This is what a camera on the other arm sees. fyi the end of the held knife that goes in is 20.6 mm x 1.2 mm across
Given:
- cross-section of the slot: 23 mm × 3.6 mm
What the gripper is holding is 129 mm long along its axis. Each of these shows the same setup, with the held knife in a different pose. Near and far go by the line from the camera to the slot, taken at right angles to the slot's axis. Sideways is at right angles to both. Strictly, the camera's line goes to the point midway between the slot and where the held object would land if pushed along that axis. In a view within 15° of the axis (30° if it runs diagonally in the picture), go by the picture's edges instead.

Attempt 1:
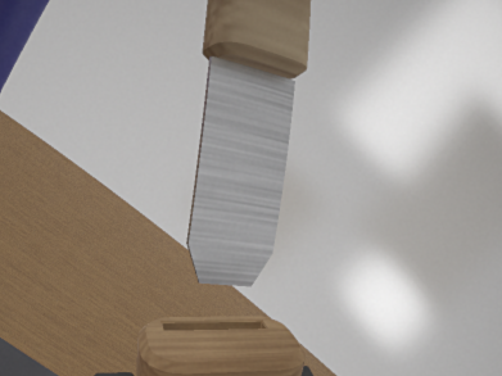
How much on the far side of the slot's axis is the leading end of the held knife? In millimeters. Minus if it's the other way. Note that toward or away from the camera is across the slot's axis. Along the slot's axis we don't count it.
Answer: 2.9
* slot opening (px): [215, 324]
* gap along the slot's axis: 8.5 mm

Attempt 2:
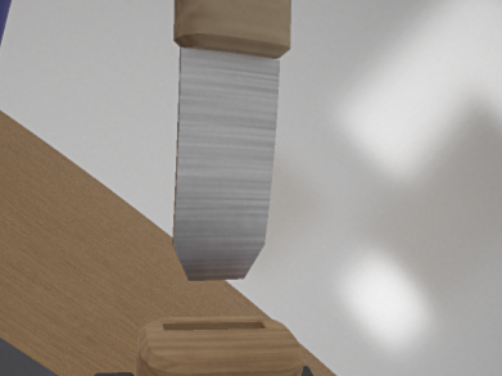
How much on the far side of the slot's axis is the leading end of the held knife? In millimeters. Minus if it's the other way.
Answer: 3.1
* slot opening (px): [215, 324]
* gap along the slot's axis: 9.4 mm

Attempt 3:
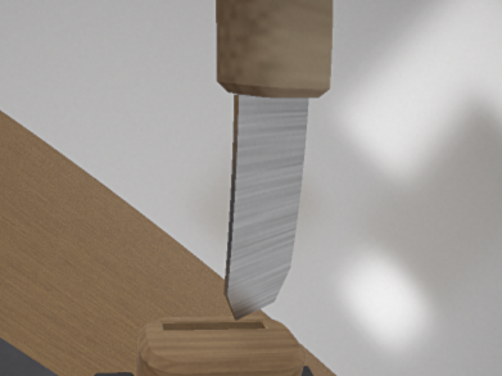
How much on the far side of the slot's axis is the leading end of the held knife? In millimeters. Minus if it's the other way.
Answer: 5.8
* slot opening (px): [215, 324]
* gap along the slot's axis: 2.1 mm

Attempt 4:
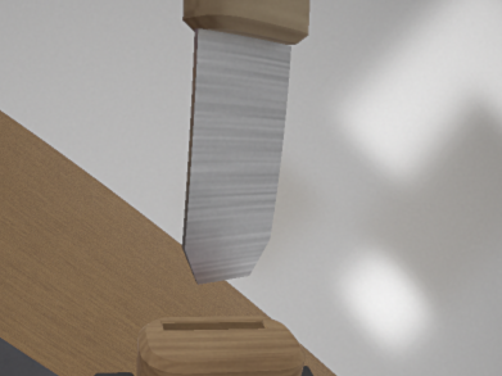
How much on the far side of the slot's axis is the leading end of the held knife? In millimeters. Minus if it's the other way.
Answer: -2.0
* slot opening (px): [215, 324]
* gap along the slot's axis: 11.6 mm

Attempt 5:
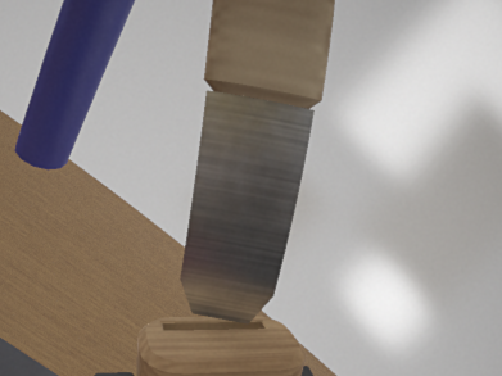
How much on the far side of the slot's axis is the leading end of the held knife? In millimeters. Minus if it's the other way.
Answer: 2.2
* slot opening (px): [215, 324]
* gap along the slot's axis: 0.7 mm

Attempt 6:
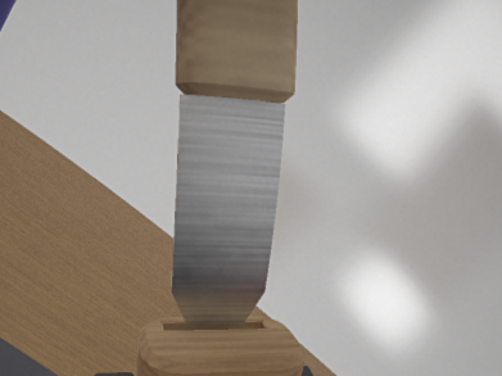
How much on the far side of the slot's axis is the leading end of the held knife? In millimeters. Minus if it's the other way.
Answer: 0.0
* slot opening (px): [215, 324]
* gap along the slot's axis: 0.1 mm

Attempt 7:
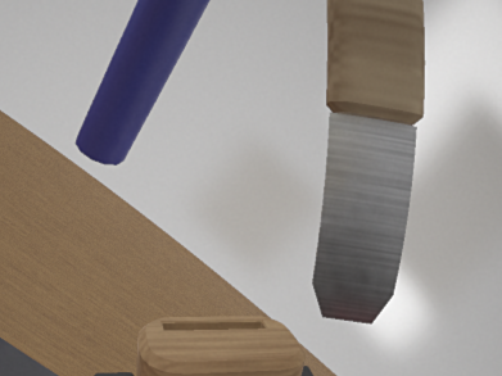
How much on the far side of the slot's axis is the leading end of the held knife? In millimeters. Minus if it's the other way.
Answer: 14.9
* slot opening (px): [215, 324]
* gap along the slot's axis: 0.5 mm
